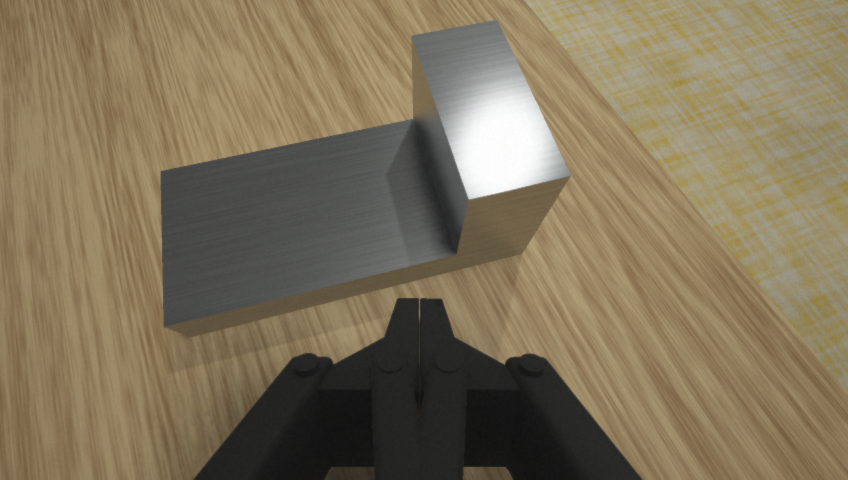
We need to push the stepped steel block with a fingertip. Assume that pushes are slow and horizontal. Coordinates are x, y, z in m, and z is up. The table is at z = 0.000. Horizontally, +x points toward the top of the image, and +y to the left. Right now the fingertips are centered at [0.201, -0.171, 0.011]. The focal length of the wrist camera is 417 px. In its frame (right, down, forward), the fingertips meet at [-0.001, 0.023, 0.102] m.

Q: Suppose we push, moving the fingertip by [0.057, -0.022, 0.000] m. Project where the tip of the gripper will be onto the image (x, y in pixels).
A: [493, 143]

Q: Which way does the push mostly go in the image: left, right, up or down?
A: up

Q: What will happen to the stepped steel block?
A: It slides, and turns counterclockwise by about 45° (seen from above).

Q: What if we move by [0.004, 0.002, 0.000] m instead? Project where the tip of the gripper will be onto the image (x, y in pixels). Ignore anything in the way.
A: [412, 318]

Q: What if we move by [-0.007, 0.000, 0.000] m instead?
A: [419, 363]
